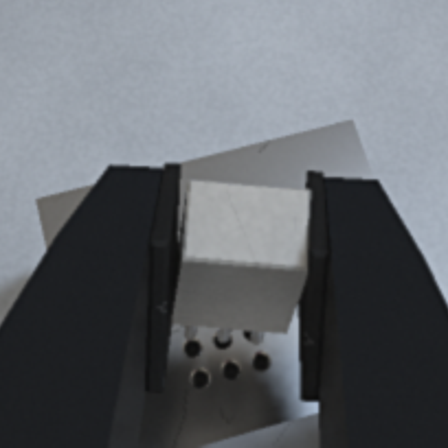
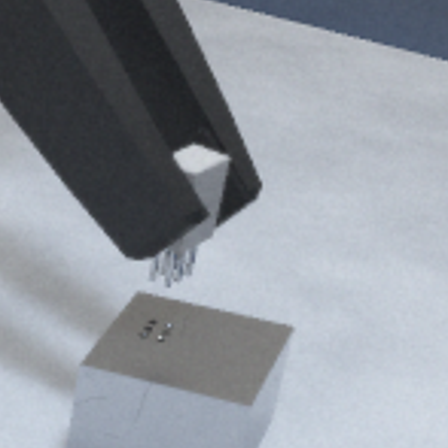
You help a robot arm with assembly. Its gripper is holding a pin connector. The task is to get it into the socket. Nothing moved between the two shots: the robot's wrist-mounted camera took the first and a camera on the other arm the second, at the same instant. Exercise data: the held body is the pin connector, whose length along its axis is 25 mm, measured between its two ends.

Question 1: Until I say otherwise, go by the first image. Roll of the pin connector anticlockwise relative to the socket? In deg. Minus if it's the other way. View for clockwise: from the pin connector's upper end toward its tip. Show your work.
Across its tip, its midline runs from [186, 316] to [261, 322]
Matched to the socket, that would run from [187, 328] to [260, 310]
So it's rolled about 19° clockwise
Answer: -19
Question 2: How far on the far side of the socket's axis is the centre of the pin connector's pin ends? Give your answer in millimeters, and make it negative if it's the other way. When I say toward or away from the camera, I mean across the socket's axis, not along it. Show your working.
The first image: tip at [224, 319], socket at [226, 354]
The second image: tip at [170, 277], socket at [156, 330]
Let g be the gap along the axis, d the offset away from the first image's camera, and s the offset to the right in the first image
s ≈ -0.6 mm
In the first image it looks 3.5 mm out along the axis: 0.28 g + 0.96 d + 0.01 s = 3.5
In the second image it looks 10.5 mm out along the axis: 0.91 g - 0.21 d - 0.35 s = 10.5
Solving: g = 11.4 mm, d = 0.3 mm
Answer: 0.3
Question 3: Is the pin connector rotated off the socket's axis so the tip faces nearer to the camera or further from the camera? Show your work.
Tip at [224, 319]
20 mm back along its center line: [242, 244]
If it were straight, that would be at [228, 253]
The difference has a component of 10.6 px further from the camera
At about 10.29 px/mm, that's 10.6 / 10.29 = 1.0 mm
Its upper end leans asin(1.0 / 20) = 3° that way, so its tip points nearer to the camera
Answer: Nearer
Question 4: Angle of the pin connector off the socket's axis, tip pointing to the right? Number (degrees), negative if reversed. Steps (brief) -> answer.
Tip at [224, 319]
20 mm back along its center line: [242, 244]
If it were straight, that would be at [228, 253]
The difference has a component of 13.0 px to the right
At about 10.63 px/mm, that's 13.0 / 10.63 = 1.2 mm
Its upper end leans asin(1.2 / 20) = 3° that way, so its tip points to the left
Answer: -3
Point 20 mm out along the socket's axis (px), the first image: [231, 296]
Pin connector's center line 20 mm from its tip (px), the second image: [189, 182]
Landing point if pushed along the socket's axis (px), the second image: [160, 330]
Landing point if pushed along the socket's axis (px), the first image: [221, 351]
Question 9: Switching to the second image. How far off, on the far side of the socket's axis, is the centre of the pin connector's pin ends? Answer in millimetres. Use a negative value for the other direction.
0.3
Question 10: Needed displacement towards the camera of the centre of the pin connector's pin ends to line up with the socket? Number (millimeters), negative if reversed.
0.3
